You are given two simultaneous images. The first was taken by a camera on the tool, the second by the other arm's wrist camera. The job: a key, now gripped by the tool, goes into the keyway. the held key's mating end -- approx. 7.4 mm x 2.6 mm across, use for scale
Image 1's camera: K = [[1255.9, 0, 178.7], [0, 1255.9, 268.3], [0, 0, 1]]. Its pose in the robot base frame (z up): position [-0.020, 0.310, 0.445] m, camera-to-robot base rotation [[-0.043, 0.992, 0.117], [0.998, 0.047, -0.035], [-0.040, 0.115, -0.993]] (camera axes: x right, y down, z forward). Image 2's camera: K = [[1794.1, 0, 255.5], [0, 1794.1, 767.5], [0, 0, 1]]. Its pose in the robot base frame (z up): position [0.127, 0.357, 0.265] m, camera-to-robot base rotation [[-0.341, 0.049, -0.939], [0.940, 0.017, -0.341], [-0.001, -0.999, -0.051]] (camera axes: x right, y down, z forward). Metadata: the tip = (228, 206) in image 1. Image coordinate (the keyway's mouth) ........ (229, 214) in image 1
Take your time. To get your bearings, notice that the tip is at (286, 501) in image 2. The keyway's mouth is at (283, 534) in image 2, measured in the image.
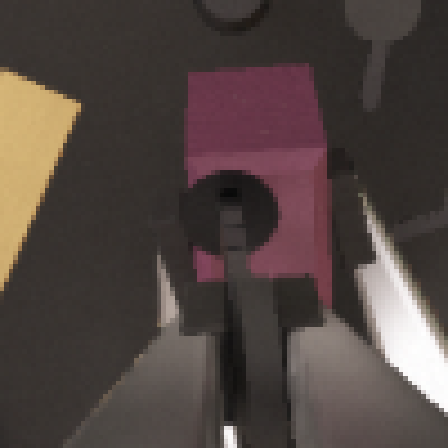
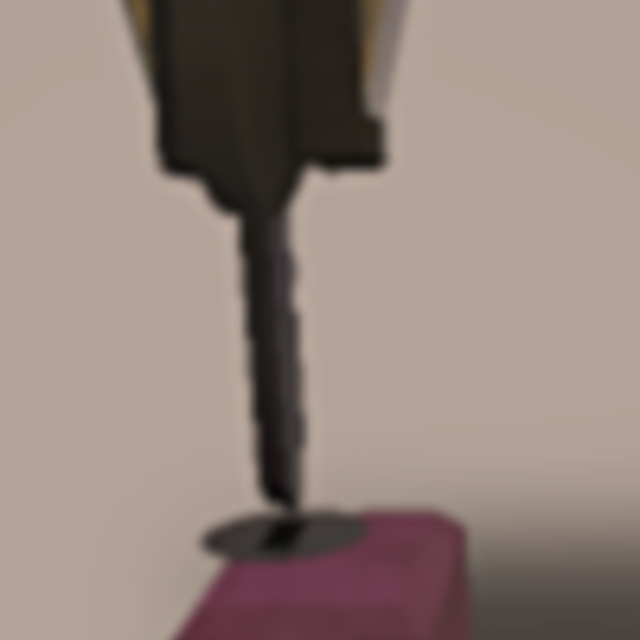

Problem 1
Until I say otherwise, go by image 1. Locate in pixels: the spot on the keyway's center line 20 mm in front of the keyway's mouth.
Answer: (232, 290)

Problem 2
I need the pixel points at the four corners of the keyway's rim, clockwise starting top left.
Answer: (216, 189), (238, 188), (242, 239), (220, 240)

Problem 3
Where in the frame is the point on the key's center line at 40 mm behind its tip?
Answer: (259, 417)

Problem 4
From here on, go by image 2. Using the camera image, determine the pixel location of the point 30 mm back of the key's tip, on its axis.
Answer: (260, 114)

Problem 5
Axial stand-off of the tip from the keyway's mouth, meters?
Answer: 0.002 m

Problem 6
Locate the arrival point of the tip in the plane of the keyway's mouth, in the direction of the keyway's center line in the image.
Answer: (288, 525)

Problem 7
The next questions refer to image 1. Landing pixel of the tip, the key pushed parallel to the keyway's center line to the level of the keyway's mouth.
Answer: (227, 199)

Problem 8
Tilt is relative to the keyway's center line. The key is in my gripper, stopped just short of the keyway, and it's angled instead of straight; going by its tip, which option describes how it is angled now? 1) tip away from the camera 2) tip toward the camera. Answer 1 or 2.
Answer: 2

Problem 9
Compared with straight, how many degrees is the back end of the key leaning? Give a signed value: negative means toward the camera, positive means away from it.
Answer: +8°

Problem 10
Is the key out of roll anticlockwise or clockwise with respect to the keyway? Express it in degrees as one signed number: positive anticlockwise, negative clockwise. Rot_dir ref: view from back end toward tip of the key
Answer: -3

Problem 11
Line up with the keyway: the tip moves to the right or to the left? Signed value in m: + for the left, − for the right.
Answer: 0.000

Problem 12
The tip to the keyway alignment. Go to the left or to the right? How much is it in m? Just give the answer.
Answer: 0.000 m

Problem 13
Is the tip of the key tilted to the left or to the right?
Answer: The tip is tilted to the left.
